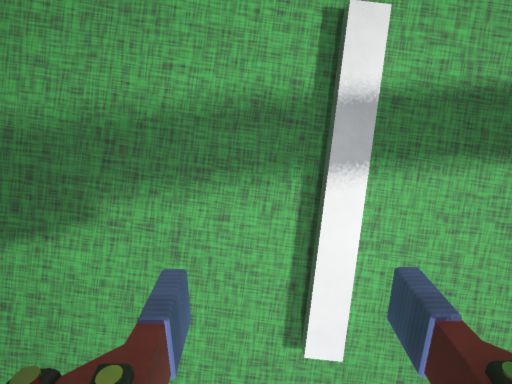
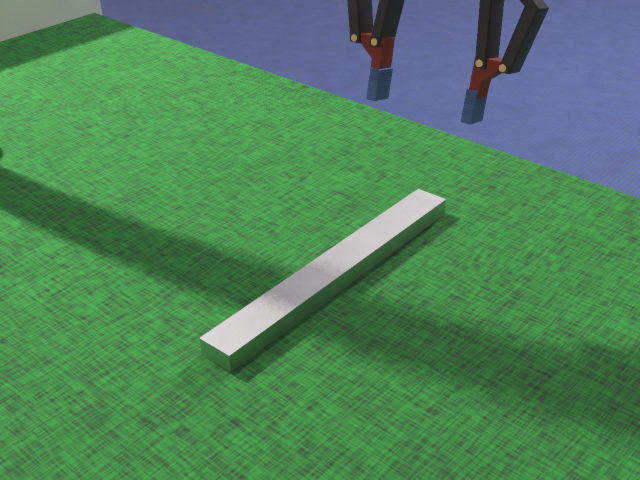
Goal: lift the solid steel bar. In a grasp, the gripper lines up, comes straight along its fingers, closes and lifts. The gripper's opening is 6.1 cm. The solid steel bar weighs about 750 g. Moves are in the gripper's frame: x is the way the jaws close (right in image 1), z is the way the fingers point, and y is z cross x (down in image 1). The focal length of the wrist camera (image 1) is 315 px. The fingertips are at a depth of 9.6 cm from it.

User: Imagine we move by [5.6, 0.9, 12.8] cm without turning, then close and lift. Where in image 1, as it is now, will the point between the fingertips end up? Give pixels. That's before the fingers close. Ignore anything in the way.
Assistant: [350, 188]

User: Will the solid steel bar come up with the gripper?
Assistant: Yes

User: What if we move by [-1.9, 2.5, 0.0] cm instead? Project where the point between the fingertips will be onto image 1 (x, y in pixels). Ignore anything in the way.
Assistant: [231, 357]

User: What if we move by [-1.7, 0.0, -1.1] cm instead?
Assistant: [233, 319]
